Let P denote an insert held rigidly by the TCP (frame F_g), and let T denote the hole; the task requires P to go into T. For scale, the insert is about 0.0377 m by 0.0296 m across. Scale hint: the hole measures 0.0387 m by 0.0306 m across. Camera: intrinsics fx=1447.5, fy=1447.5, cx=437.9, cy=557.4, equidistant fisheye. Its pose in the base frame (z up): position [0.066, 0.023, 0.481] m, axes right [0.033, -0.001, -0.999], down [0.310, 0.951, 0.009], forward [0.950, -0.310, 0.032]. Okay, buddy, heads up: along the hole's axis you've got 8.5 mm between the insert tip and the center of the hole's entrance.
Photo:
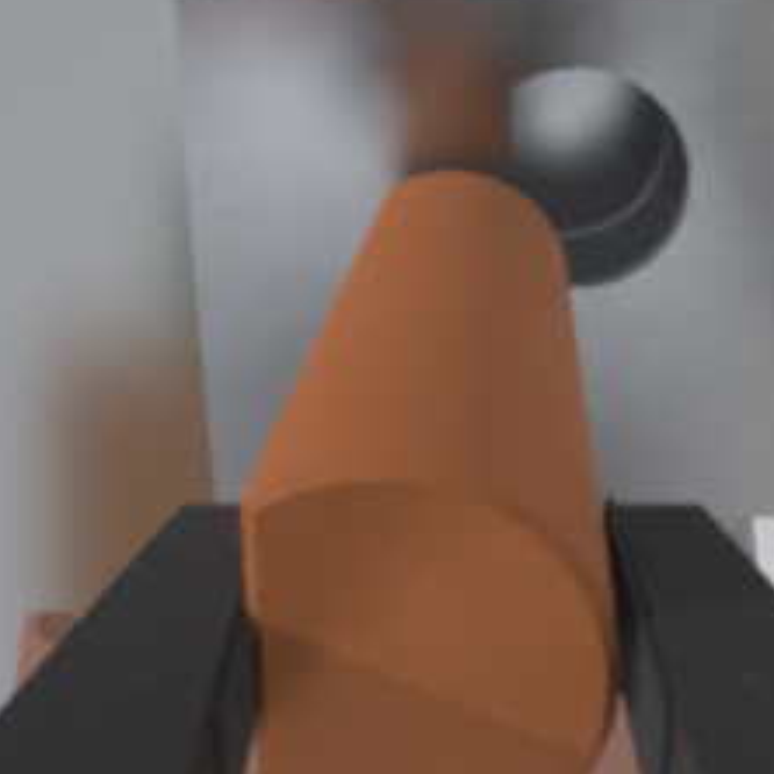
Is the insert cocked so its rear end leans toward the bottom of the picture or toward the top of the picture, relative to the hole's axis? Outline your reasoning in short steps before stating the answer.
Tip at (453, 280)
50 mm back along its center line: (438, 366)
If it were straight, that would be at (448, 388)
The difference has a component of 21.5 px toward the top of the picture
At about 6.91 px/mm, that's 21.5 / 6.91 = 3.1 mm
Its rear end leans asin(3.1 / 50) = 4° that way, so its tip points toward the bottom of the picture
Final answer: up
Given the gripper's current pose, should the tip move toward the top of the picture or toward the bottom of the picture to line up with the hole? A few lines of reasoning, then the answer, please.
Tip at (453, 280), hole at (578, 180)
Gap along the axis ≈ 8.5 mm
Pushed straight in, it lands at (454, 266)
Its miss has a component of 87.8 px toward the bottom of the picture
Scale that way ≈ 5.61 px/mm
Offset = 87.8 / 5.61 = 15.7 mm
Final answer: up
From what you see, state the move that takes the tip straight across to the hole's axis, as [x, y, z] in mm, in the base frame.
[-10.9, -10.5, -21.3]
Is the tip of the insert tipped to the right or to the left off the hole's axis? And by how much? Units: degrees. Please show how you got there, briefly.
Tip at (453, 280)
50 mm back along its center line: (438, 366)
If it were straight, that would be at (448, 388)
The difference has a component of 9.9 px to the left
At about 7.41 px/mm, that's 9.9 / 7.41 = 1.3 mm
Its rear end leans asin(1.3 / 50) = 1° that way, so its tip points to the right
Final answer: right, 1 deg
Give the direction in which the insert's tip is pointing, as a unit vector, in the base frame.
[0.74, -0.67, -0.03]
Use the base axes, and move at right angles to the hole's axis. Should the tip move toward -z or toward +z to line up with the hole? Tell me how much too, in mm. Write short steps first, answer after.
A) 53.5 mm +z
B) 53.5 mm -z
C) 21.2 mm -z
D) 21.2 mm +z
Move to the right ≈ 20.9 mm, along [0.02, 0.02, -1.00]
Move toward the bottom of the picture ≈ -15.6 mm, along [0.72, 0.69, 0.02]
z: 20.9 × -1.0 + -15.6 × 0.02 = -21.2 mm
Final answer: C
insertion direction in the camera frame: [0.02, -0.47, 0.88]
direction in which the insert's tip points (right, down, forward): [0.05, -0.41, 0.91]
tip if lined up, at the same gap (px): (581, 191)
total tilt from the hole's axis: 4 deg
